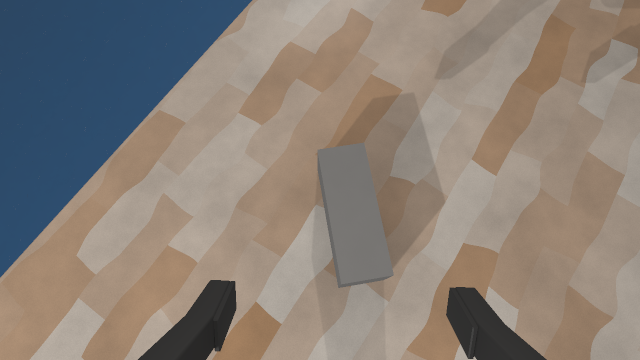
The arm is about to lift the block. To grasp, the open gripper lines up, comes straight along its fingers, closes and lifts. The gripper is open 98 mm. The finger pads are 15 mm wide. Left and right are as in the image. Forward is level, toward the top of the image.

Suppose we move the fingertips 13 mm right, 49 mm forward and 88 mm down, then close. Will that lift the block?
Yes.

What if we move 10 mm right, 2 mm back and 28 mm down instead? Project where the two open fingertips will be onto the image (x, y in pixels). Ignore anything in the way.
(266, 301) and (450, 307)

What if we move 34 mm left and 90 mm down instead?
(214, 300) and (356, 304)

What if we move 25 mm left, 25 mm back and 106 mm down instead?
(229, 338) and (368, 342)
